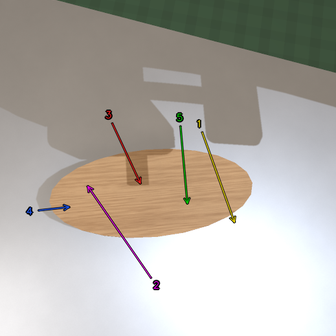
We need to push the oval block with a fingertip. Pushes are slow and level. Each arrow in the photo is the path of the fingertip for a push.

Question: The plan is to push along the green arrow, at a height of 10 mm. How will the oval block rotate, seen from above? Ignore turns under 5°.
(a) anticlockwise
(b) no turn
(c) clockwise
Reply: c
